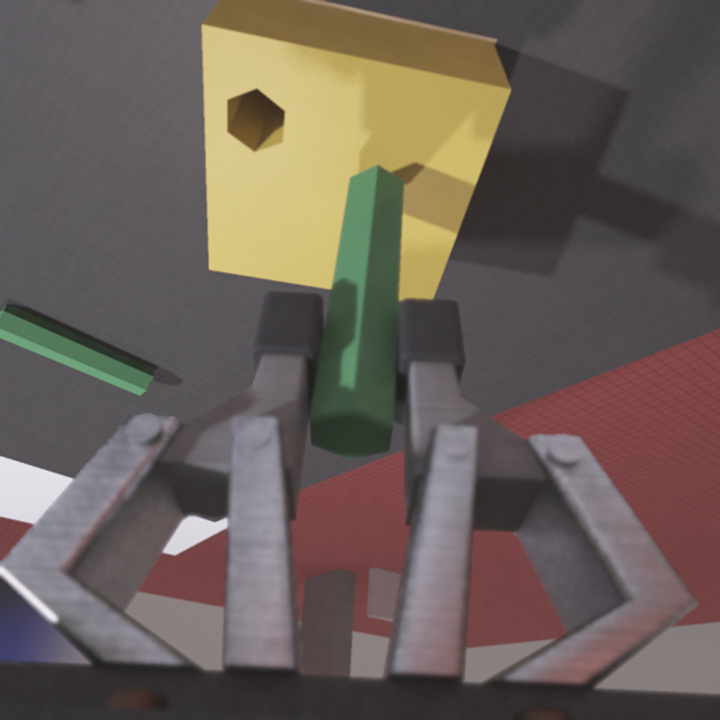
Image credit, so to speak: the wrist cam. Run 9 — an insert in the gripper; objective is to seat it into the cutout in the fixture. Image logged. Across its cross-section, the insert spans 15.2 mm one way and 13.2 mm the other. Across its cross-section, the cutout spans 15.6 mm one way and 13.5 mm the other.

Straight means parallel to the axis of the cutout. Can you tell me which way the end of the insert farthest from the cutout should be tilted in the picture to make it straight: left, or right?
Right

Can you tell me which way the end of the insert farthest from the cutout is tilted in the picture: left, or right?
Left

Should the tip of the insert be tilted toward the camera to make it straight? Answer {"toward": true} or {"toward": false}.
{"toward": false}

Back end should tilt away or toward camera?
toward

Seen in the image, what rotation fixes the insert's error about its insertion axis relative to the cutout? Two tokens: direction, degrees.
clockwise 8

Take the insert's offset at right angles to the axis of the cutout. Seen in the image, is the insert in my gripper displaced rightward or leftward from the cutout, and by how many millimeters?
Rightward, 31.4 mm

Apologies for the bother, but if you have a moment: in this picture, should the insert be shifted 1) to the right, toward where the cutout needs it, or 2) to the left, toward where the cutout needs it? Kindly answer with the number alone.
2

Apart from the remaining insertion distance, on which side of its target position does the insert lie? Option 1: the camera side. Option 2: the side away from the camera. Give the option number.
2
